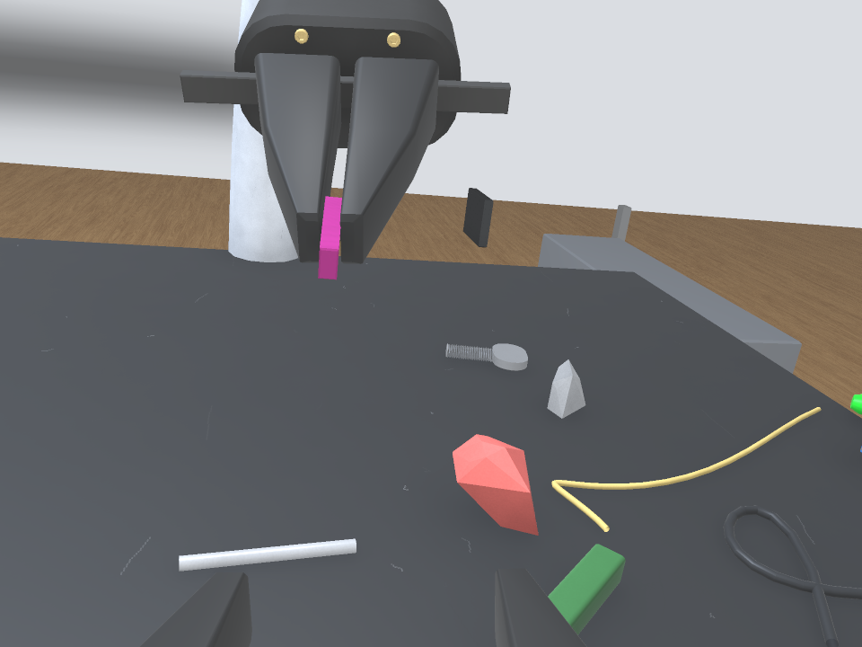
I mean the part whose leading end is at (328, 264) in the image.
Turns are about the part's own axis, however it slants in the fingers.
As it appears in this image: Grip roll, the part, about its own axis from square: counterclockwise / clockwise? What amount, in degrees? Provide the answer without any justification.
Clockwise, 5°

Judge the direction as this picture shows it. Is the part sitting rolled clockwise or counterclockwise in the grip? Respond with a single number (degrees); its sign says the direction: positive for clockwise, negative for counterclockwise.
5

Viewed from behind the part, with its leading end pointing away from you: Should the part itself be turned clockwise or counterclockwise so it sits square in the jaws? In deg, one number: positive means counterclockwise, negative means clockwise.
-5

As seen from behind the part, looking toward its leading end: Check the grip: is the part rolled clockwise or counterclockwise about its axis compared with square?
Counterclockwise
